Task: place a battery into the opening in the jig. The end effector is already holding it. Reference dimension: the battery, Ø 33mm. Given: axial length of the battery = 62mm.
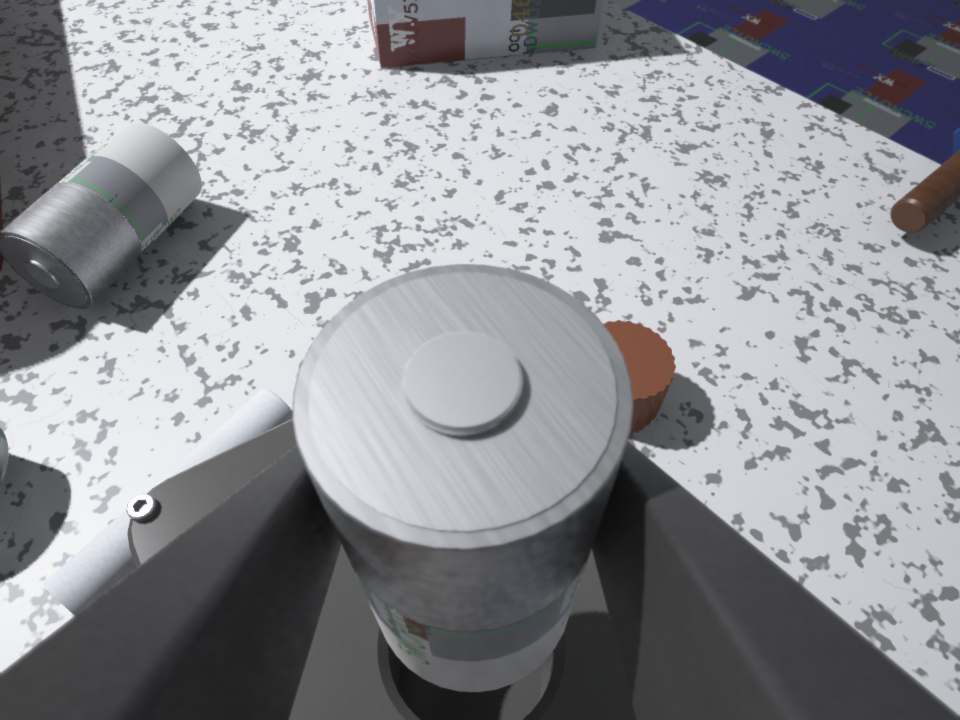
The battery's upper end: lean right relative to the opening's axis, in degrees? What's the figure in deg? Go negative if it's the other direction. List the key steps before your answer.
Leading end at (473, 585)
50 mm back along its center line: (465, 440)
If it were straight, that would be at (479, 435)
The difference has a component of 14.1 px left
At about 9.07 px/mm, that's 14.1 / 9.07 = 1.6 mm
Its upper end leans asin(1.6 / 50) = 2° that way, so its leading end points right
Answer: -2
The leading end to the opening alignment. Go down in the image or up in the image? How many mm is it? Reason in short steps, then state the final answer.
Leading end at (473, 585), opening at (471, 641)
Gap along the axis ≈ 30.4 mm
Pushed straight in, it lands at (471, 635)
Its miss has a component of 6.1 px up in the image
Scale that way ≈ 5.13 px/mm
Offset = 6.1 / 5.13 = 1.2 mm
Answer: 1.2 mm down
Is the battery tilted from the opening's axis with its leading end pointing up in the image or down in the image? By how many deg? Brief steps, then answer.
Leading end at (473, 585)
50 mm back along its center line: (465, 440)
If it were straight, that would be at (479, 435)
The difference has a component of 5.2 px down in the image
At about 7.9 px/mm, that's 5.2 / 7.9 = 0.7 mm
Its upper end leans asin(0.7 / 50) = 1° that way, so its leading end points up in the image
Answer: 1 degree up
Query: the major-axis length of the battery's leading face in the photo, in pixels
197
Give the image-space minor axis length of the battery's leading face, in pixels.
195
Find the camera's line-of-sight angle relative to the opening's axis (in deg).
14
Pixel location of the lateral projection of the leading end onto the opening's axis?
(474, 592)
